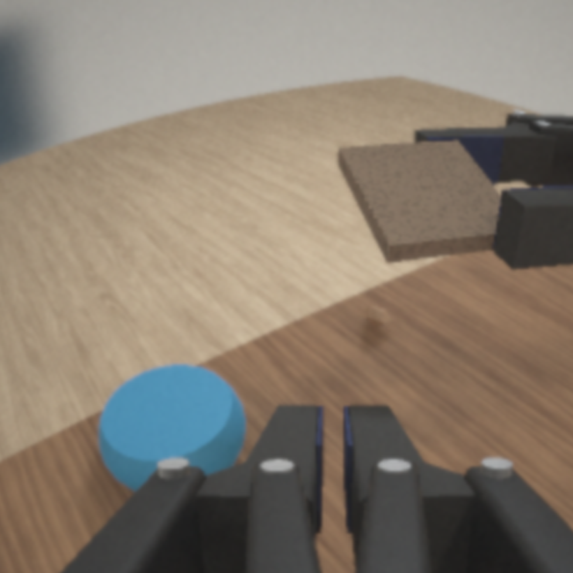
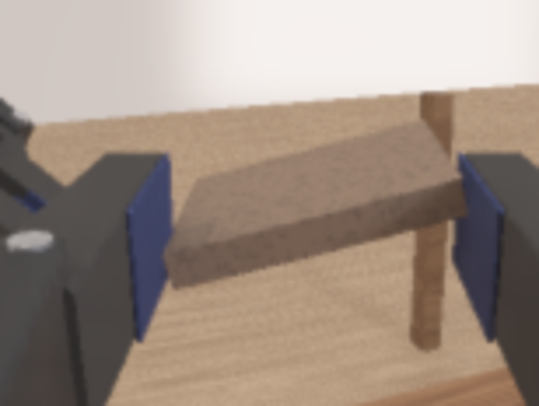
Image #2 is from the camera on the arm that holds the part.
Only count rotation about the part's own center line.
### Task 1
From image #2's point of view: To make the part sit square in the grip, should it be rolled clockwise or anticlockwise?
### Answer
clockwise
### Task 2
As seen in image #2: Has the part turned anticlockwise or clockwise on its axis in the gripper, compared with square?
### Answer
anticlockwise
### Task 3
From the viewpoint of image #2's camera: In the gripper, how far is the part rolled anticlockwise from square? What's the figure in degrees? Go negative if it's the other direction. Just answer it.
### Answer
+15
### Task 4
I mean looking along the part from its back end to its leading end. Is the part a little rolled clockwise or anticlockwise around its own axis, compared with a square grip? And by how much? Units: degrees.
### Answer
15° anticlockwise
